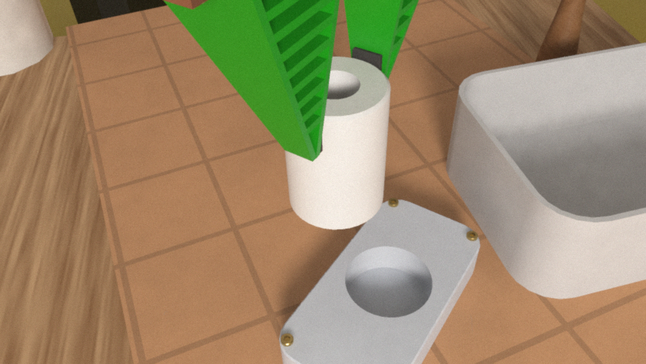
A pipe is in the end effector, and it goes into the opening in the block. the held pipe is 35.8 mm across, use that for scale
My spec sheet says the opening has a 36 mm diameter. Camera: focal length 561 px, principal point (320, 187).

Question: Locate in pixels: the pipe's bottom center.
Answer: (336, 194)
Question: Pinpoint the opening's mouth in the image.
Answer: (388, 279)
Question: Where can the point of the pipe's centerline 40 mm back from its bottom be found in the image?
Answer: (335, 108)
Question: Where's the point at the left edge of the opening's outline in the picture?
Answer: (345, 277)
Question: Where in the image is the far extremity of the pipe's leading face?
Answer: (338, 163)
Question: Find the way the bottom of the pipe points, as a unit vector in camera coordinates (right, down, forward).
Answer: [0.03, 0.72, 0.70]
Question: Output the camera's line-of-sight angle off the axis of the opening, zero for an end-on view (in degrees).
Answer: 36.7 degrees
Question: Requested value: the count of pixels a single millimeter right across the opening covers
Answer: 2.4
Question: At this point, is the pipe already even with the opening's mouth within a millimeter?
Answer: No
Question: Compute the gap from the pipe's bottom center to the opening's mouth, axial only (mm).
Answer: 39 mm
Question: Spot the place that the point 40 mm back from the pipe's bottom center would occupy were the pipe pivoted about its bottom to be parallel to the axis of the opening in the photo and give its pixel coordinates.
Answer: (334, 108)
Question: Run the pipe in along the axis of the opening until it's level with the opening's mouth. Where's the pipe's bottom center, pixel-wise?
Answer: (337, 258)
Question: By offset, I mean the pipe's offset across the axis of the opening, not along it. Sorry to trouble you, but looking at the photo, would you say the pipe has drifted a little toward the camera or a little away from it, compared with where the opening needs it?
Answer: away
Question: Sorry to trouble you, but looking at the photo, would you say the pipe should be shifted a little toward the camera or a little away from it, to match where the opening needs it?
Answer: toward
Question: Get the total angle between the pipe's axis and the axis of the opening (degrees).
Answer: 0.1 degrees
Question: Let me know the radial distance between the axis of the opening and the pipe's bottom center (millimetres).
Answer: 24 mm
